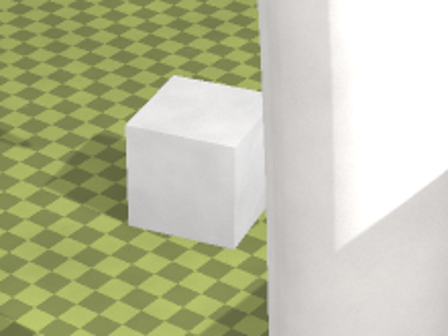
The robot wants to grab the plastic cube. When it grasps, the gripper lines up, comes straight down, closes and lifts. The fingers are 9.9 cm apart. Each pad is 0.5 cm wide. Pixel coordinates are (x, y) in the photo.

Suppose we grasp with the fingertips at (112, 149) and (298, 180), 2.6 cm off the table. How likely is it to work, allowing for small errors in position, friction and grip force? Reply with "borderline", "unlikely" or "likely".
likely
